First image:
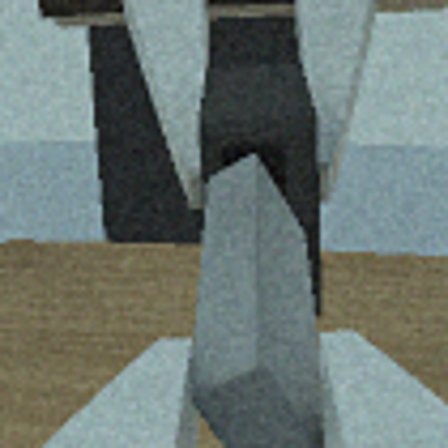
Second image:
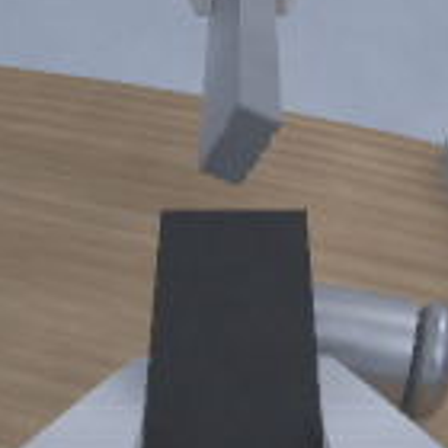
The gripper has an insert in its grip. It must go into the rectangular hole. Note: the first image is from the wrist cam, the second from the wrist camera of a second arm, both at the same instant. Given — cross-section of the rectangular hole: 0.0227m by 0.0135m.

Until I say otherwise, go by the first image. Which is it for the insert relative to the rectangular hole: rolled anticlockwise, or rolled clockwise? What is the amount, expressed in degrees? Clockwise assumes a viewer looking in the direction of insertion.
28° anticlockwise
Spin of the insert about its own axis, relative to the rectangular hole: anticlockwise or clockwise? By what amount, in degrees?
28° anticlockwise
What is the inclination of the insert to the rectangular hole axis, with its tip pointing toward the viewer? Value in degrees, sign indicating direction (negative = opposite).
3
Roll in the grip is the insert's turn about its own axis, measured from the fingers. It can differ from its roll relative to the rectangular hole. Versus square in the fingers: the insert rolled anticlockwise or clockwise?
Anticlockwise
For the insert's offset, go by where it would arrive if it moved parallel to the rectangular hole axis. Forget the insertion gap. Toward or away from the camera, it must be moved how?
Away from the camera
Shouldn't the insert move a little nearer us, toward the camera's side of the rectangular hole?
No
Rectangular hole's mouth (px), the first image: [255, 197]
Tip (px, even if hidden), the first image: [257, 207]
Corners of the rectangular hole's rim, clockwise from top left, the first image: [221, 148], [284, 145], [288, 245], [227, 247]
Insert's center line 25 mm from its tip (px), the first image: [258, 258]
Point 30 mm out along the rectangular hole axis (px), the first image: [257, 243]
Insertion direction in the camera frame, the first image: [0.00, -0.45, 0.90]
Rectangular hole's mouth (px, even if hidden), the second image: [240, 266]
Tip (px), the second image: [239, 147]
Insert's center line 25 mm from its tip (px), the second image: [239, 86]
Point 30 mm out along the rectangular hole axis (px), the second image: [240, 167]
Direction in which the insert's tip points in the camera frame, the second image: [-0.01, 0.78, -0.62]
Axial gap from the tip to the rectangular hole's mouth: 28.4 mm
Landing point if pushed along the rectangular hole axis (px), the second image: [239, 241]
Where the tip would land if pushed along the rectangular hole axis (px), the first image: [255, 167]
